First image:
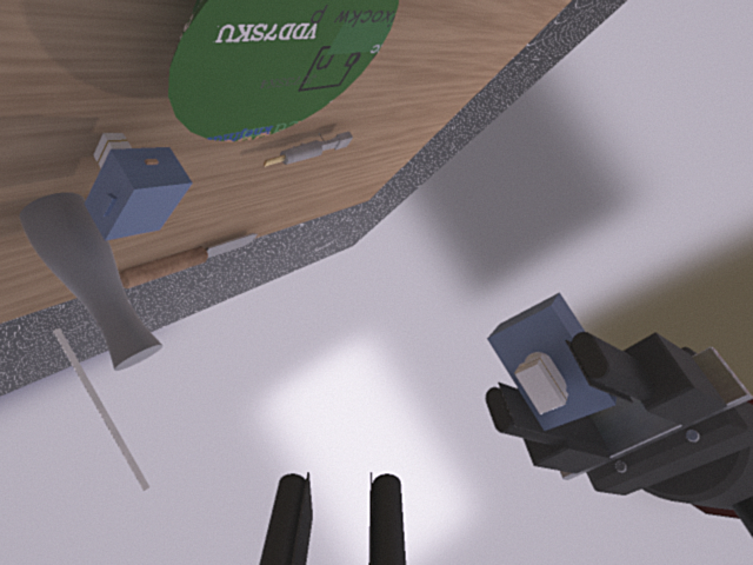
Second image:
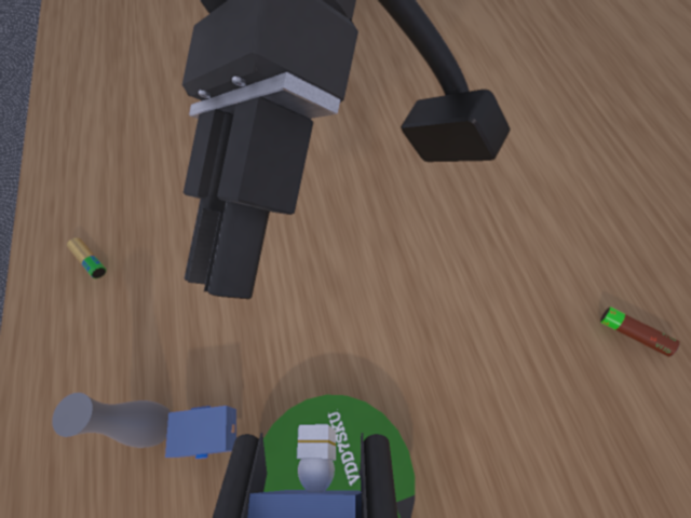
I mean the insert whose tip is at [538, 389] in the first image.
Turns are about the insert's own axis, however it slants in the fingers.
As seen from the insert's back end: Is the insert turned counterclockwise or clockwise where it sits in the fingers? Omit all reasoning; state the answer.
Counterclockwise

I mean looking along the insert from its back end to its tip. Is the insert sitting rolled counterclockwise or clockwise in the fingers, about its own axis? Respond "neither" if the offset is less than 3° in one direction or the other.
Counterclockwise

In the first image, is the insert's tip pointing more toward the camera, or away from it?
Toward
